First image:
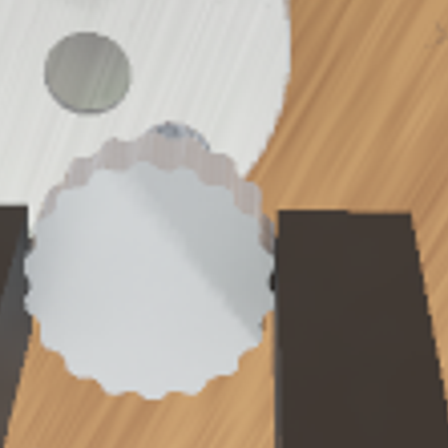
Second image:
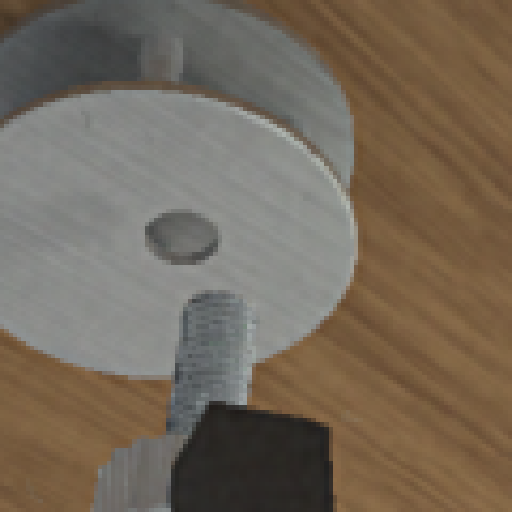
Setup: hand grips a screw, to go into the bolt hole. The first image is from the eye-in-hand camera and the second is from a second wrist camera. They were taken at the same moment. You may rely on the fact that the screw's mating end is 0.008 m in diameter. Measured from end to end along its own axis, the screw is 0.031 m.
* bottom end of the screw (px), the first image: (171, 161)
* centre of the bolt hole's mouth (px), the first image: (87, 74)
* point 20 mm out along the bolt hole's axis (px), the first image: (66, 144)
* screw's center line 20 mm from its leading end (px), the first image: (157, 234)
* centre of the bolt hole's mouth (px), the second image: (181, 238)
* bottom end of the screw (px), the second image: (220, 313)
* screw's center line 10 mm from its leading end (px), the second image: (210, 387)
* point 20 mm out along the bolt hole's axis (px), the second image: (173, 373)
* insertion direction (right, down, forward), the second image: [0.04, -0.84, 0.54]
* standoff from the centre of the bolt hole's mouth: 18.3 mm
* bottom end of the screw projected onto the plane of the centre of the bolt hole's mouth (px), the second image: (225, 187)
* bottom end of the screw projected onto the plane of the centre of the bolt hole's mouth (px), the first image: (180, 95)
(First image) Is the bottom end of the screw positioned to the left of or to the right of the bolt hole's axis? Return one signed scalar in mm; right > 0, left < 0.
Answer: +9.7
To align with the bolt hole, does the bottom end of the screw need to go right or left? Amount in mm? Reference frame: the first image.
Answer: 9.7 mm left
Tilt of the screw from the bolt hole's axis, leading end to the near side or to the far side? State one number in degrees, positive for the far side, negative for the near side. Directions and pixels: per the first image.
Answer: +4
